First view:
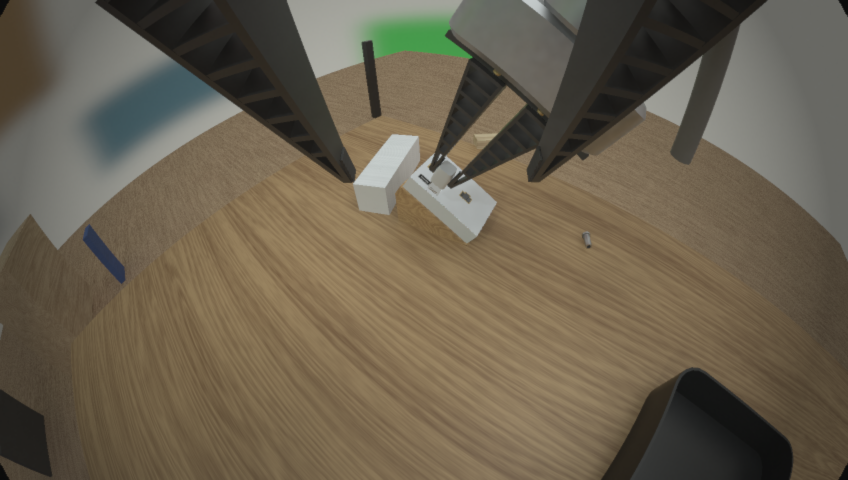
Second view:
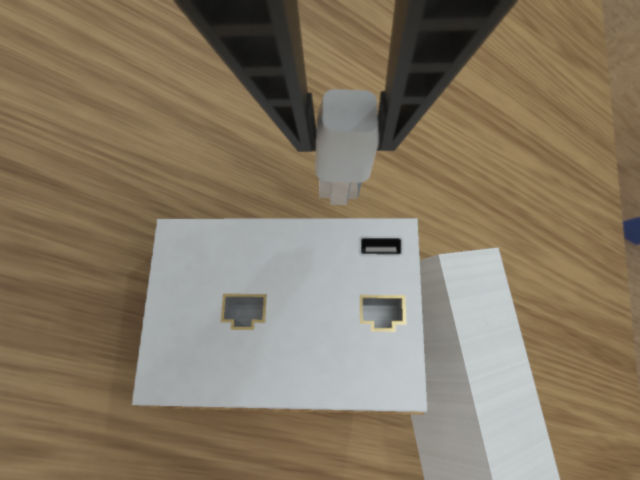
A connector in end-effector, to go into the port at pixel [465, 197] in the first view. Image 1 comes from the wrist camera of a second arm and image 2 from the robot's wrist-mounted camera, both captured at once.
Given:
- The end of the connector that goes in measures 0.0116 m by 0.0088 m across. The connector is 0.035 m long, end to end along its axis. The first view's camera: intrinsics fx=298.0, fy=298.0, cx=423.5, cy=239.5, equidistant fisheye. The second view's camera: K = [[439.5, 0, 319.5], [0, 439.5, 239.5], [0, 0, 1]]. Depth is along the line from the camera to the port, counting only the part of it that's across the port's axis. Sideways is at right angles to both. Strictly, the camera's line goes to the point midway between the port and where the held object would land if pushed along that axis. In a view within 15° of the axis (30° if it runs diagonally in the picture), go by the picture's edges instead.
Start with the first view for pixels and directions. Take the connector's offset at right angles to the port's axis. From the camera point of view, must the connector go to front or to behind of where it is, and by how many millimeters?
To behind, 36 mm
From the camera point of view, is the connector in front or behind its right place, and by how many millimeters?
In front, 36 mm
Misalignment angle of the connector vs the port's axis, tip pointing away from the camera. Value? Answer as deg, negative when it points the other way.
+7
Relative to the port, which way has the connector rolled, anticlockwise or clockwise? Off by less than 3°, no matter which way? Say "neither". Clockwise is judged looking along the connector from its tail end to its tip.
neither
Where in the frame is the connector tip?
(434, 189)
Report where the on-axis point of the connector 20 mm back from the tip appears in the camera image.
(441, 177)
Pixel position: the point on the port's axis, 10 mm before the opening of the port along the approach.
(471, 192)
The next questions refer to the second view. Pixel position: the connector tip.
(338, 189)
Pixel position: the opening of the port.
(243, 308)
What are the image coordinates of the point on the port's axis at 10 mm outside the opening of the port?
(236, 302)
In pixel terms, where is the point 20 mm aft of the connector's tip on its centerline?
(344, 149)
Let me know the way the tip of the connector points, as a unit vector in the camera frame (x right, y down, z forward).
[-0.04, 0.41, 0.91]
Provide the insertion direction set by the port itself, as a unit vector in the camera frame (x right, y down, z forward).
[0.06, 0.30, 0.95]
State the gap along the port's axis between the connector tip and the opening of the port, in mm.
13
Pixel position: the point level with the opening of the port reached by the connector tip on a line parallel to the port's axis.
(338, 205)
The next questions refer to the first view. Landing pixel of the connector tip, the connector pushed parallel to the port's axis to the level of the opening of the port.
(427, 196)
